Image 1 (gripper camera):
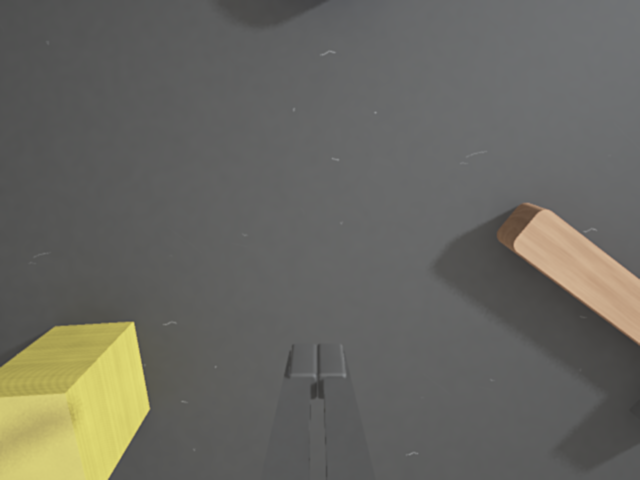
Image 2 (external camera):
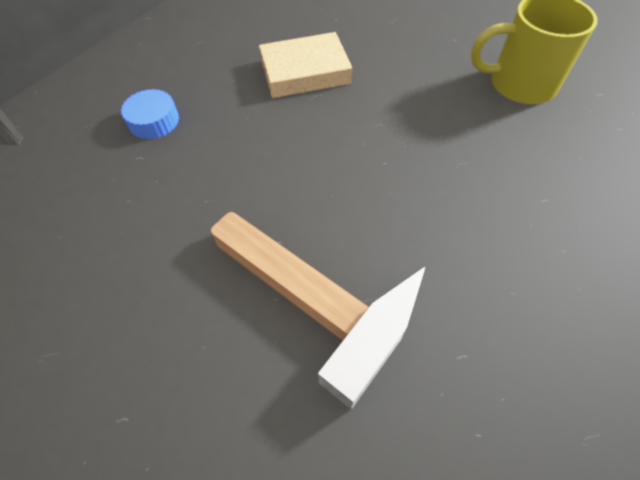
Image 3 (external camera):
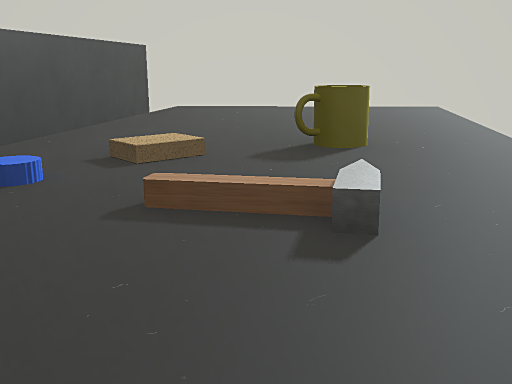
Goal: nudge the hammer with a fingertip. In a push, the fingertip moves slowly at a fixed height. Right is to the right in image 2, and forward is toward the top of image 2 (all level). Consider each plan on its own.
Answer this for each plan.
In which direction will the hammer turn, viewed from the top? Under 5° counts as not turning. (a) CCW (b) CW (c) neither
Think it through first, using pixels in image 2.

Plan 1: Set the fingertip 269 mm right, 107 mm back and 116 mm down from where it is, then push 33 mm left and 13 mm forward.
Center of mass: (365, 335)
Path: (414, 356) to (369, 338)
Looking along the push, its line passes 1 mm left of the center of mass.
That leaves almost no lever to turn it.
Answer: c

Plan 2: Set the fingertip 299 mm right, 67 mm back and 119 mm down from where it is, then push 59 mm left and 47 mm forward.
Center of mass: (365, 335)
Path: (446, 306) to (368, 255)
Looking along the push, its line passes 61 mm right of the center of mass.
Pushing on the right turns it counterclockwise.
Answer: a

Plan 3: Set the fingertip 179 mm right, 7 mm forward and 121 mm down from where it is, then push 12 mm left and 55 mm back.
Center of mass: (365, 335)
Path: (298, 231) to (283, 287)
Looking along the push, its line passes 73 mm right of the center of mass.
Pushing on the right turns it counterclockwise.
Answer: a
